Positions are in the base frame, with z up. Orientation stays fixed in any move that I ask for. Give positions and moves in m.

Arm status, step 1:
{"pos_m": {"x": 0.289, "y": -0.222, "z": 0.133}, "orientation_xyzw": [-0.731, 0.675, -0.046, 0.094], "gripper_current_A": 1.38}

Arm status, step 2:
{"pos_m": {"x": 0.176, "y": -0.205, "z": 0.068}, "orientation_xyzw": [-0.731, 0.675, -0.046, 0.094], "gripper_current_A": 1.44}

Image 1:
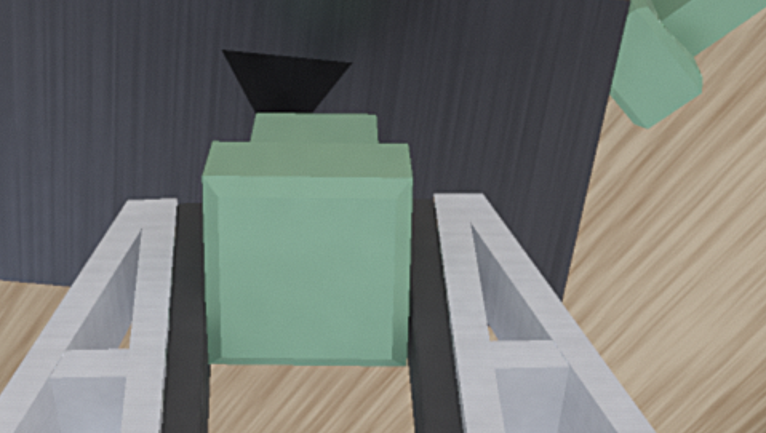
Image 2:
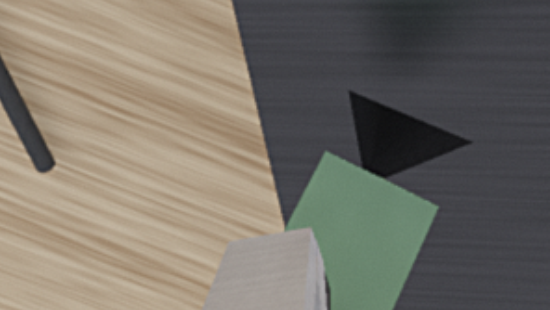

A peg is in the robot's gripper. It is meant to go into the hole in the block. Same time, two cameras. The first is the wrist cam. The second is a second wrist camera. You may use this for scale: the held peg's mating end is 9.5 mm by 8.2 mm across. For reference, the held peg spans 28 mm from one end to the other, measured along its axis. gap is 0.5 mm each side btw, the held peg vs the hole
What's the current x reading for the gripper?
0.176 m
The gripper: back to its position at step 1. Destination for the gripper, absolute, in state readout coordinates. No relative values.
{"x": 0.289, "y": -0.222, "z": 0.133}
